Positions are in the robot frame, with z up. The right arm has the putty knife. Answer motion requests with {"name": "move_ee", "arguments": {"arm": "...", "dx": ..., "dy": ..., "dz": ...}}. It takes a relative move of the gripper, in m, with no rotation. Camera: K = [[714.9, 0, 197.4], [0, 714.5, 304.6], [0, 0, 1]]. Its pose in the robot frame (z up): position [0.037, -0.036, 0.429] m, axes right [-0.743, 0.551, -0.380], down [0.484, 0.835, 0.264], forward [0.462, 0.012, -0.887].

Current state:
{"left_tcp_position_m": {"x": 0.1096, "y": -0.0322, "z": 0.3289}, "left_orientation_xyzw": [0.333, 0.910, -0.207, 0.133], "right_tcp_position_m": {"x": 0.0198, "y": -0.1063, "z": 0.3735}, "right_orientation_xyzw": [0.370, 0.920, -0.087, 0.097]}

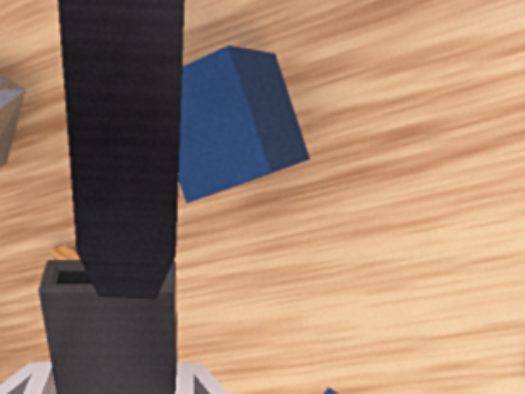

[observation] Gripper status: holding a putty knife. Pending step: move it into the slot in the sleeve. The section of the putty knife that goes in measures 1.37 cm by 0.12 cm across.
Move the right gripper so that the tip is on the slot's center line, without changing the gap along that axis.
{"name": "move_ee", "arguments": {"arm": "right", "dx": 0.0032, "dy": -0.0063, "dz": -0.0056}}
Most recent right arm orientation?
[0.370, 0.920, -0.087, 0.097]
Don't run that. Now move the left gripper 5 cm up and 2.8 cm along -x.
{"name": "move_ee", "arguments": {"arm": "left", "dx": -0.0280, "dy": 0.0000, "dz": 0.0500}}
